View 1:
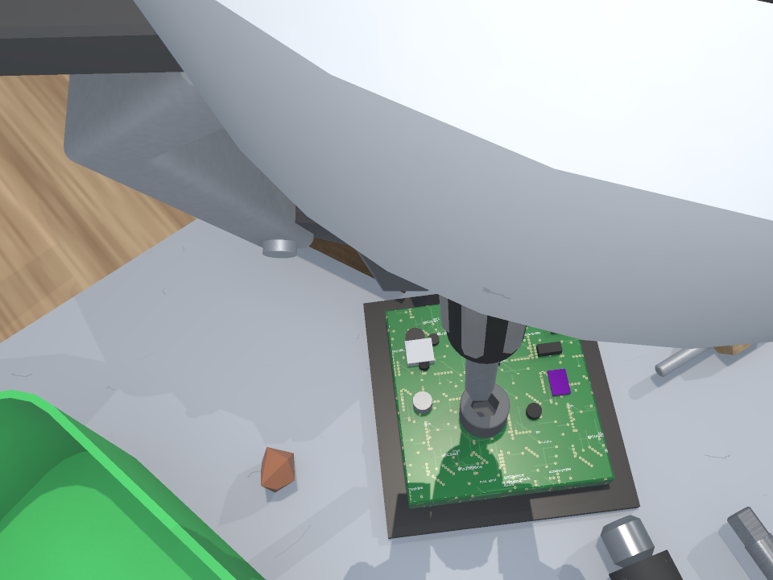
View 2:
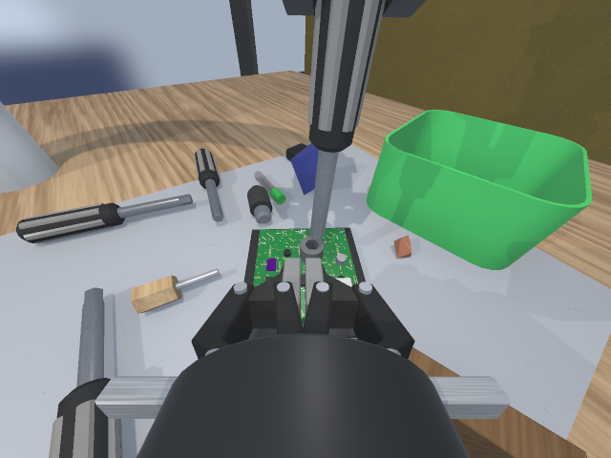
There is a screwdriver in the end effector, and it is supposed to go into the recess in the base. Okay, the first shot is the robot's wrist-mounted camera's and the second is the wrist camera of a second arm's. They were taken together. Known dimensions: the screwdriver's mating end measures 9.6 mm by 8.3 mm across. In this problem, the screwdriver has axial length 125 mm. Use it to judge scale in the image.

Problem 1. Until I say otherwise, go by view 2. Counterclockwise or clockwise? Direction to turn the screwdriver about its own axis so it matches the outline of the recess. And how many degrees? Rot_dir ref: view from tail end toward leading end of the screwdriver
8° counterclockwise
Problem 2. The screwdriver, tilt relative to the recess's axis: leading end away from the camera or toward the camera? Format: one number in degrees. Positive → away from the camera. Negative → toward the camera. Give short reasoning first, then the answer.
If it were straight, the screwdriver would be seen about 42° from end-on
It's seen about 46° from end-on
Its tail end leans 46 - 42 = 4° away from the camera, so its leading end points toward the camera
So: -4
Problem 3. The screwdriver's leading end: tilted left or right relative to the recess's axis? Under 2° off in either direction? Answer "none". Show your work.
Leading end at [316, 235]
50 mm back along its center line: [326, 164]
If it were straight, that would be at [324, 167]
The difference has a component of 2.5 px right
At about 2.01 px/mm, that's 2.5 / 2.01 = 1.2 mm
Its tail end leans asin(1.2 / 50) = 1° that way, so its leading end points left
So: none
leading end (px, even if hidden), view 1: [479, 389]
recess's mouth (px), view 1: [485, 404]
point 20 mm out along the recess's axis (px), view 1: [488, 385]
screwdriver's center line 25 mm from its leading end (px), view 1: [481, 367]
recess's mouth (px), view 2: [312, 244]
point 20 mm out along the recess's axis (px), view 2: [313, 224]
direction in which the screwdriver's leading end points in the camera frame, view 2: [-0.06, 0.74, 0.67]
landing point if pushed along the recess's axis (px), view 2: [315, 246]
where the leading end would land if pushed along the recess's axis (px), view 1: [477, 400]
